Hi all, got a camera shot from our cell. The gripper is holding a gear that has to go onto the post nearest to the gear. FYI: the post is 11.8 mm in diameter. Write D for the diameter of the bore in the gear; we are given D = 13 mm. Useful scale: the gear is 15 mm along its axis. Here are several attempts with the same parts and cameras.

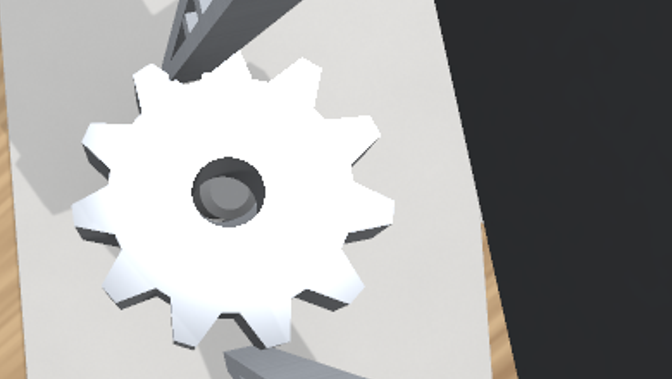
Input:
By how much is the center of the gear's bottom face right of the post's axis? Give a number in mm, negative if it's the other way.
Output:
-2.2

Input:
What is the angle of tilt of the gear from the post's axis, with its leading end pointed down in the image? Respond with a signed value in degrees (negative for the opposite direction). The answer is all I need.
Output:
11

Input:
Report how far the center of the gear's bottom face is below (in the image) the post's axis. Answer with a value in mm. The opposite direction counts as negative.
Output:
3.9
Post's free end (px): (229, 190)
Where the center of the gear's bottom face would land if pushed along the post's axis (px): (219, 209)

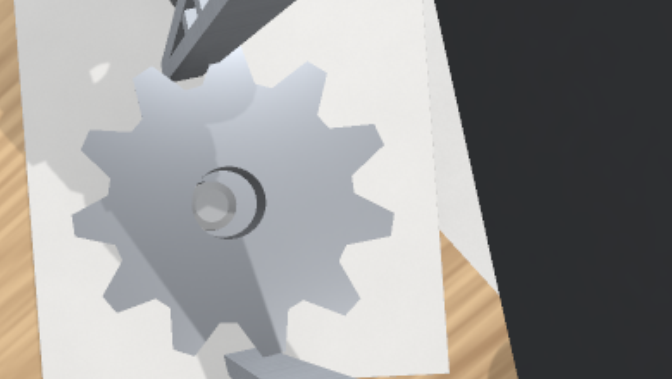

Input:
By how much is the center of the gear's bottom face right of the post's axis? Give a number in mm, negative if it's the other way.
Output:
0.0

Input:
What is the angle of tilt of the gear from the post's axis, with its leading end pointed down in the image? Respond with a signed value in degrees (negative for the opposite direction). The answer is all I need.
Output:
0

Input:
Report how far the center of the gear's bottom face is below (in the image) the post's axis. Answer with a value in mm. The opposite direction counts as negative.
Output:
0.0
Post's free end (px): (211, 205)
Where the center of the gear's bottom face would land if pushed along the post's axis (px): (211, 205)

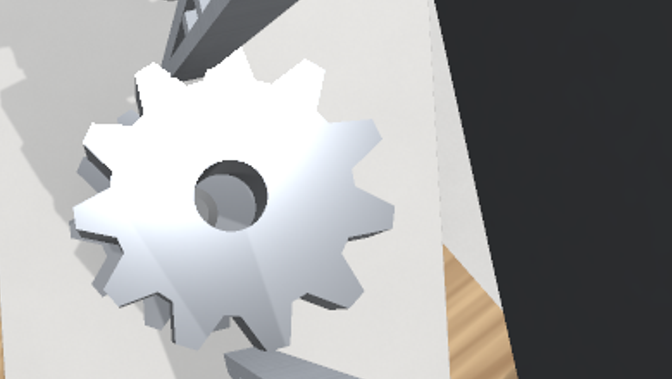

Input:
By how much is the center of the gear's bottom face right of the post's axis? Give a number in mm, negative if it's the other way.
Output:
5.6

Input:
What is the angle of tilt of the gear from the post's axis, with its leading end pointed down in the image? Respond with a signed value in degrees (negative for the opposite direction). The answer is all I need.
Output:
7

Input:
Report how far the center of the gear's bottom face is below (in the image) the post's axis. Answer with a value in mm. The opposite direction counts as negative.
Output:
-1.4
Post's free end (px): (190, 214)
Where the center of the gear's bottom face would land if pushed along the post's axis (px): (216, 207)

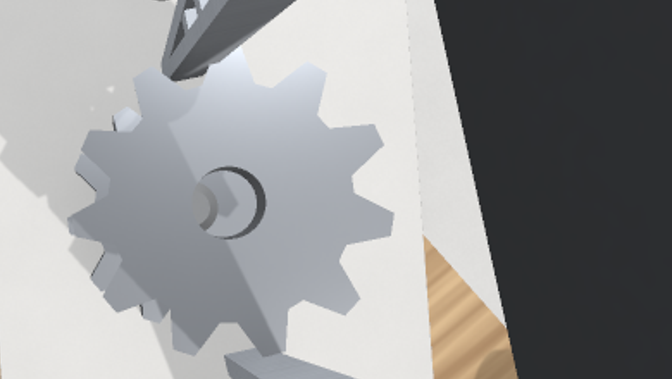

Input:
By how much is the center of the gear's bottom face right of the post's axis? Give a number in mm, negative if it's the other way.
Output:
3.8

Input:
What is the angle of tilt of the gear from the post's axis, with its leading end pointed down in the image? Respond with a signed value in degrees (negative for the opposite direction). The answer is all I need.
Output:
0

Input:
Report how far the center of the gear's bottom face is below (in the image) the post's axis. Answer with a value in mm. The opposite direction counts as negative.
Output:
-0.6
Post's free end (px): (192, 208)
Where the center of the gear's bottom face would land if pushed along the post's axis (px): (209, 205)
